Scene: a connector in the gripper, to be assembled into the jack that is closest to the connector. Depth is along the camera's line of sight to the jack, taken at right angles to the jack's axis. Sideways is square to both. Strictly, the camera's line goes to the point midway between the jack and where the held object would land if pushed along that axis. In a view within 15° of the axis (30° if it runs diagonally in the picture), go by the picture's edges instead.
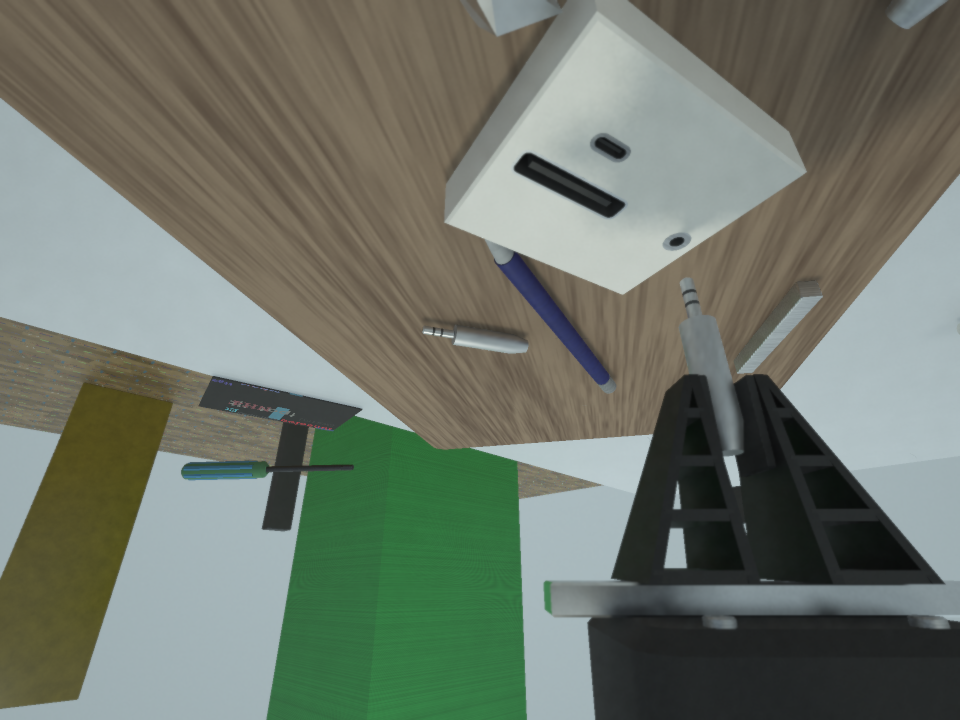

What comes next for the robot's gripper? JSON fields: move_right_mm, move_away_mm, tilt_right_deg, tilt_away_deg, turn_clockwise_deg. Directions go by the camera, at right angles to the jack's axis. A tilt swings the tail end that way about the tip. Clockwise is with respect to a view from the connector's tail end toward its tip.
{"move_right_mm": 0.1, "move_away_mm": 0.1, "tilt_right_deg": 0, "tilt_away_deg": 0, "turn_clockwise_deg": 0}
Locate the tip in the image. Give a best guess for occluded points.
[686, 280]
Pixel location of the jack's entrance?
[676, 241]
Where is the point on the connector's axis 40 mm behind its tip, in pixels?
[721, 419]
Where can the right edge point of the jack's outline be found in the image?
[684, 239]
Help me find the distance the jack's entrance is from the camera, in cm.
14.7 cm
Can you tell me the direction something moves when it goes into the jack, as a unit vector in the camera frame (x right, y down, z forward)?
[0.00, -0.89, 0.45]
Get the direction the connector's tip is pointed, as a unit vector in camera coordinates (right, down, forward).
[0.00, -0.89, 0.45]
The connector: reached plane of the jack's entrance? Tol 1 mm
no
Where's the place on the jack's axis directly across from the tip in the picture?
[686, 280]
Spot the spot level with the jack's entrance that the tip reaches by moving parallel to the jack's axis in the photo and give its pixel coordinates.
[676, 241]
